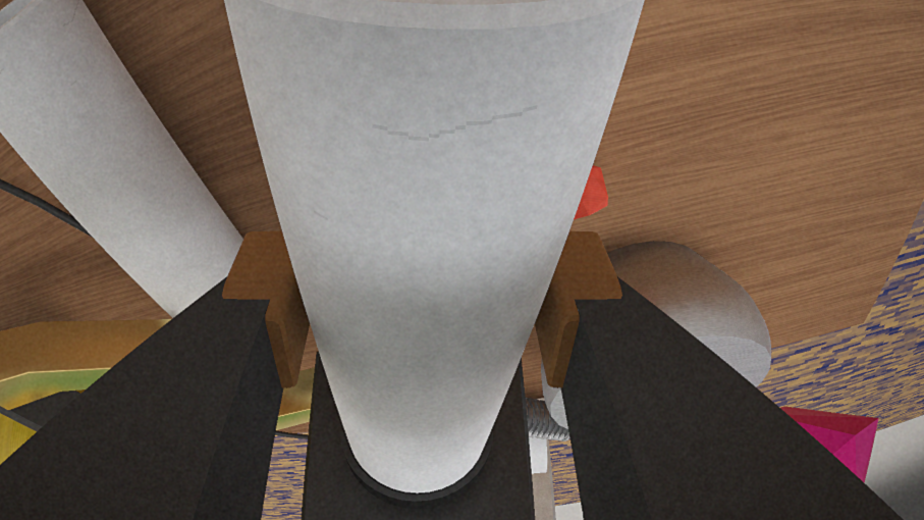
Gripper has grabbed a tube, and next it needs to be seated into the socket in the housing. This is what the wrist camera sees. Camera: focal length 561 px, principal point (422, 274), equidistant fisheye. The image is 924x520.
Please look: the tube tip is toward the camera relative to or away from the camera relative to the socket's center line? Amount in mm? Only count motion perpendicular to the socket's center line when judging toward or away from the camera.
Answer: toward, 0.1 mm
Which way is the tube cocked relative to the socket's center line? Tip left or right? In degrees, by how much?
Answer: left, 1 degree
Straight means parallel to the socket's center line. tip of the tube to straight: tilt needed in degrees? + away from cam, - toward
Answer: -3°
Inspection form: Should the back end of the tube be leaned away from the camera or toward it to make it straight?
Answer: The back end should be leaned 3° away from the camera.
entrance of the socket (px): (416, 426)
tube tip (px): (417, 424)
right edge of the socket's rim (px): (486, 424)
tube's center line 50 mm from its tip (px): (420, 328)
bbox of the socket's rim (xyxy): [347, 365, 486, 493]
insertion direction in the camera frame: [0.00, 0.59, 0.80]
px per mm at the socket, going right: 4.1
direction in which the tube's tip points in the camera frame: [-0.02, 0.56, 0.83]
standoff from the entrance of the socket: 1.6 mm
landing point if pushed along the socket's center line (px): (417, 427)
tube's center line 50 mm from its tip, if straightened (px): (414, 315)
